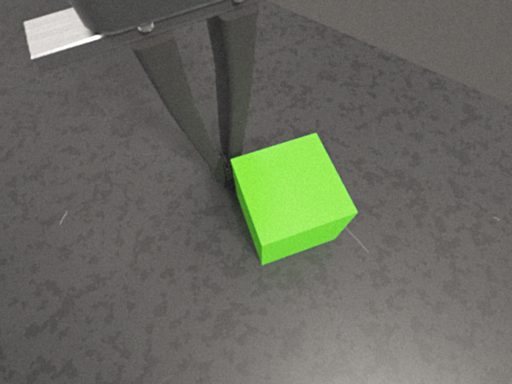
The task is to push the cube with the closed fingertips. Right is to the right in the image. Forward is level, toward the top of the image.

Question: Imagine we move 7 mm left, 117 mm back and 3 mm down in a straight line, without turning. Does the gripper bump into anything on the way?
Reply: Yes.
